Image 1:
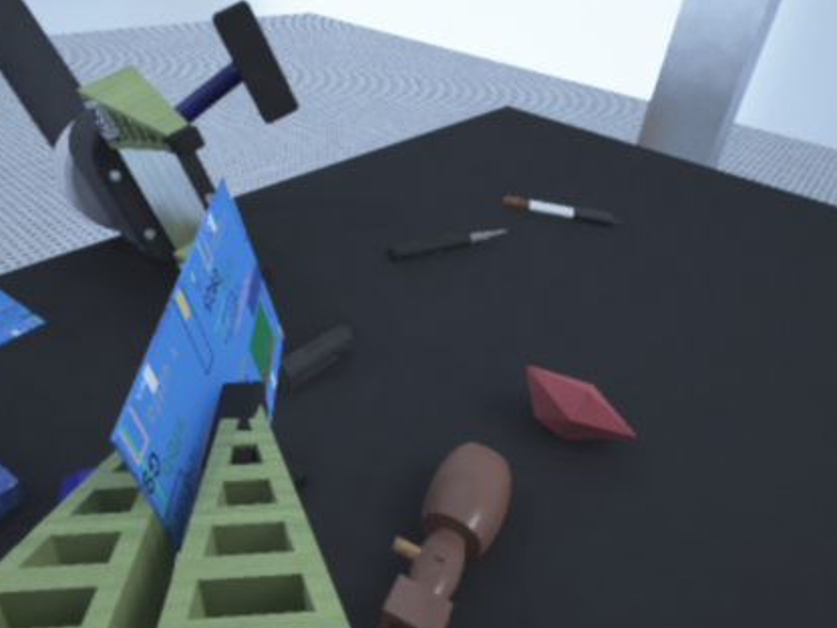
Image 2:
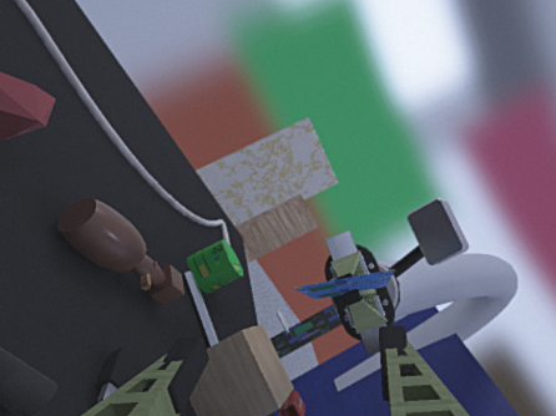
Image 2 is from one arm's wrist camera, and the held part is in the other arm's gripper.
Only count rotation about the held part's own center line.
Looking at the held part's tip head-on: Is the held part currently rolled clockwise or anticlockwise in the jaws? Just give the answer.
Clockwise
